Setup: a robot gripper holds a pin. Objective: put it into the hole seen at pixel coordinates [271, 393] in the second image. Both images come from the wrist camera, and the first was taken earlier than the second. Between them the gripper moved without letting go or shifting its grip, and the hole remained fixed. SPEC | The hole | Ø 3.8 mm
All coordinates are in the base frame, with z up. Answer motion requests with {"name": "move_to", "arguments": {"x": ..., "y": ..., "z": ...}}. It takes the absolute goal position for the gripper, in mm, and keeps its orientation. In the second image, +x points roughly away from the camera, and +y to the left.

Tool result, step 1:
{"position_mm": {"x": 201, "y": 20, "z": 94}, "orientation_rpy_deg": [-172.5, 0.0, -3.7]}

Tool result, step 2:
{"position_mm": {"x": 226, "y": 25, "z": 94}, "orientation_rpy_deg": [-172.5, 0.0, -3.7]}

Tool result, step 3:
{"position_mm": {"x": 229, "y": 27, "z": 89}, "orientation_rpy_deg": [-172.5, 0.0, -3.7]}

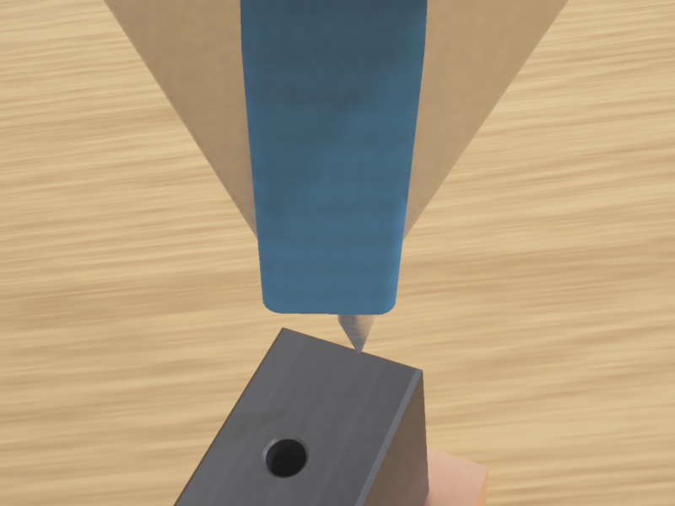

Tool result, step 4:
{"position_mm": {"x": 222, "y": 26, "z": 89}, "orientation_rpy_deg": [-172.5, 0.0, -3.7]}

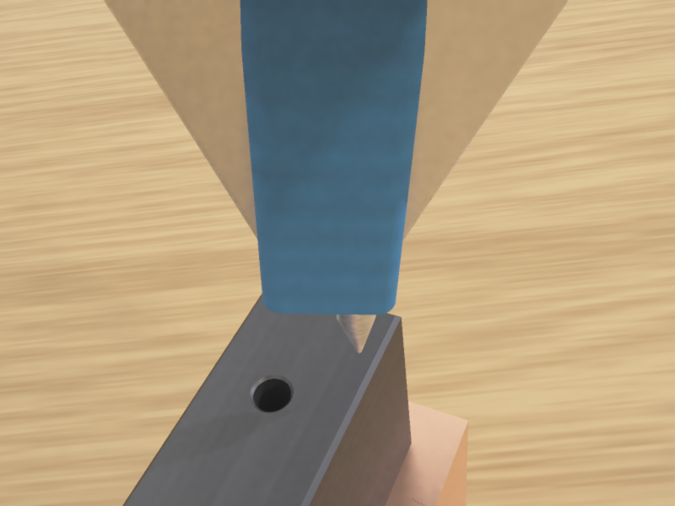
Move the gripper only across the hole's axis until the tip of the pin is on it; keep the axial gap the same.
{"name": "move_to", "arguments": {"x": 222, "y": 35, "z": 89}}
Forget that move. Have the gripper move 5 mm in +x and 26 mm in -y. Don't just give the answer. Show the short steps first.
Now at {"x": 222, "y": 26, "z": 89}
Move by {"x": 5, "y": -26, "z": 0}
x: 222 + 5 = 227
y: 26 - 26 = 0
z: 89 + 0 = 89
=> {"name": "move_to", "arguments": {"x": 227, "y": 0, "z": 89}}
